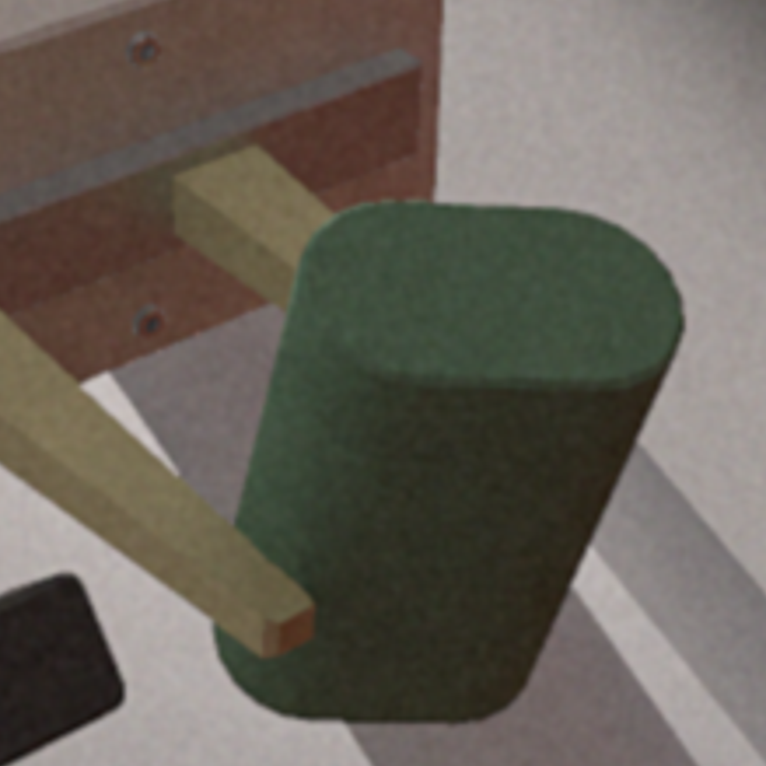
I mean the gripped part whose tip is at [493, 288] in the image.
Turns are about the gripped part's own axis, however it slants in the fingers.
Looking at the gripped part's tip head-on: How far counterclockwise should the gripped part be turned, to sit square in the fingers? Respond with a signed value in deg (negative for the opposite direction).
31

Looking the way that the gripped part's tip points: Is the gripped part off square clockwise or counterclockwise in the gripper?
counterclockwise

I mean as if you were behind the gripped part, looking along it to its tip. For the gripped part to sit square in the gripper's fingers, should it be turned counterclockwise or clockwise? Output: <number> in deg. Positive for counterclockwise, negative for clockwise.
-31
